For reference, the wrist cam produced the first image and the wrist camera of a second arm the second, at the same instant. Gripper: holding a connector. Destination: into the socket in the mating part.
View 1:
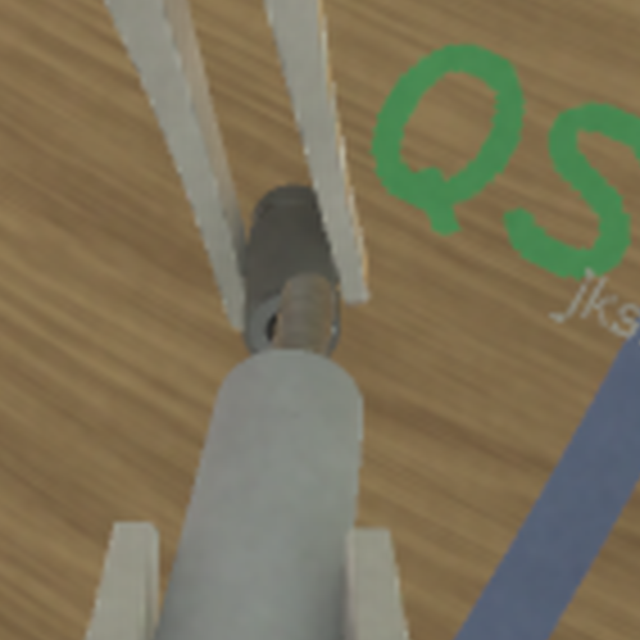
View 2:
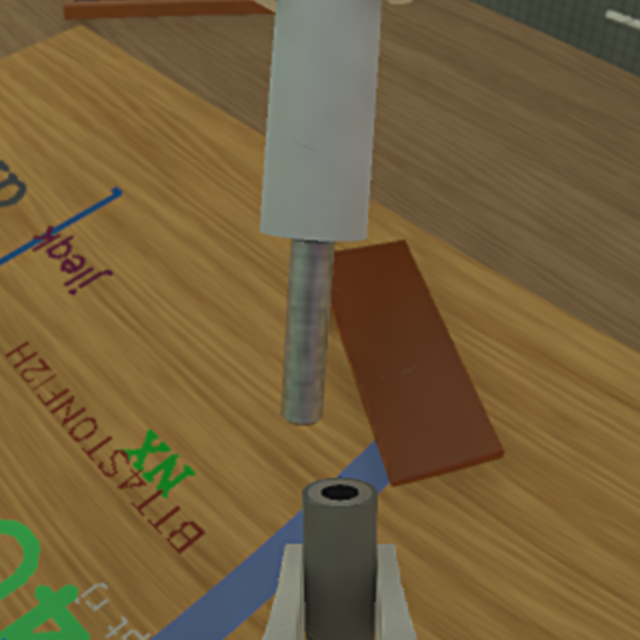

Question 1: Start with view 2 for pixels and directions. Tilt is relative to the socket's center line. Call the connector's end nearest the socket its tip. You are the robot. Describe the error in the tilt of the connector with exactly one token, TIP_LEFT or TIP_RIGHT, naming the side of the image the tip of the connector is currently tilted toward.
TIP_LEFT
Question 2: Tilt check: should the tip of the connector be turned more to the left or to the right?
right
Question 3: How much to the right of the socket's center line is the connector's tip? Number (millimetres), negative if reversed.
-3.9
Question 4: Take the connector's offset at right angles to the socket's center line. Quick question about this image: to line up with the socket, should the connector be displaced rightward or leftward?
It should be displaced rightward.
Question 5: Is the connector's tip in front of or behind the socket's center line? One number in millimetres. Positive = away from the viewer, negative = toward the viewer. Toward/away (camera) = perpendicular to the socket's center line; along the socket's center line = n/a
-8.6
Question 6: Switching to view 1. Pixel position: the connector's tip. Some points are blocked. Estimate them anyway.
(308, 293)
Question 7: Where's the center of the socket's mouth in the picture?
(291, 329)
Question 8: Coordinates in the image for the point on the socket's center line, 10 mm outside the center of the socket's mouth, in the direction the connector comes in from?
(289, 386)
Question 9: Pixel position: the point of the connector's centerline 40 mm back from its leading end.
(255, 610)
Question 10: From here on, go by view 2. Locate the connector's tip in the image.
(301, 421)
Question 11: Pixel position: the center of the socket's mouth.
(340, 492)
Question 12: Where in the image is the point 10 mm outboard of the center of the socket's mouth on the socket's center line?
(340, 410)
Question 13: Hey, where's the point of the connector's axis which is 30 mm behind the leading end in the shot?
(322, 102)
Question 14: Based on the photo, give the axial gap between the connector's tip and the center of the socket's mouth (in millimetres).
11.9 mm
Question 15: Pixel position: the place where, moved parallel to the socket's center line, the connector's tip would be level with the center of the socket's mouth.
(302, 529)
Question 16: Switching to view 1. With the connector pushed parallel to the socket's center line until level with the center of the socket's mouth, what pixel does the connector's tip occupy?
(309, 231)
